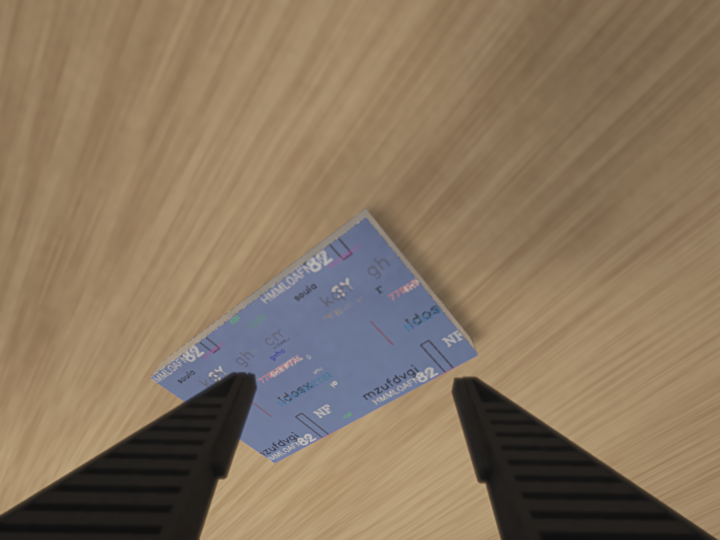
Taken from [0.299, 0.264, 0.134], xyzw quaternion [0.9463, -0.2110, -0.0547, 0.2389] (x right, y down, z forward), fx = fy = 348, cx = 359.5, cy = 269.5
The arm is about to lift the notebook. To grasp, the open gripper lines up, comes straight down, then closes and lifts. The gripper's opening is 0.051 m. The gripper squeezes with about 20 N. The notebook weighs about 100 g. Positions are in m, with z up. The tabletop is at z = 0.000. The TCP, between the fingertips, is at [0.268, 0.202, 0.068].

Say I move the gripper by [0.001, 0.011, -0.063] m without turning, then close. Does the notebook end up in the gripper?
No.

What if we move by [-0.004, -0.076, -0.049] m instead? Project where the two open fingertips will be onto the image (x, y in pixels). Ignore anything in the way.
[364, 409] and [470, 411]

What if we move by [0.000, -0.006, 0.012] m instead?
[257, 434] and [471, 438]
